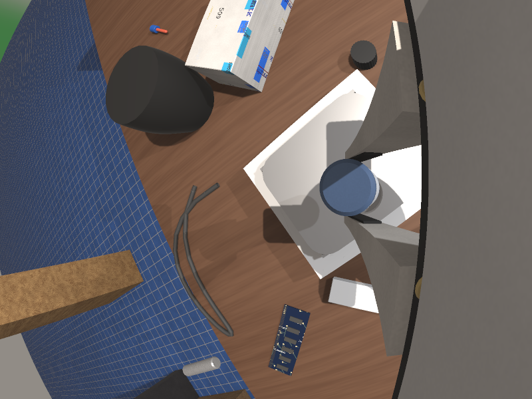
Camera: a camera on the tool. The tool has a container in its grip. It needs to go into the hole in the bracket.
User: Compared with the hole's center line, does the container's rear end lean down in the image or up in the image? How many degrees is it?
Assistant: 0.0°
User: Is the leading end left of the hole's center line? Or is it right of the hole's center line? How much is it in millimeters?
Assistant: Right, 2.3 mm
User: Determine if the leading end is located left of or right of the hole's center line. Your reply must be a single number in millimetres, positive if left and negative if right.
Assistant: -2.3
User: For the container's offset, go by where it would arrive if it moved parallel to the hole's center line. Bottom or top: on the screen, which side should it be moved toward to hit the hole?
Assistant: bottom
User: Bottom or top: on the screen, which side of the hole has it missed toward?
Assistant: top
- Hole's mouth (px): [362, 193]
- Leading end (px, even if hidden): [359, 187]
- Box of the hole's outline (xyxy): [344, 174, 381, 212]
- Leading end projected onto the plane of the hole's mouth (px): [365, 187]
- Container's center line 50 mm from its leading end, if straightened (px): [348, 187]
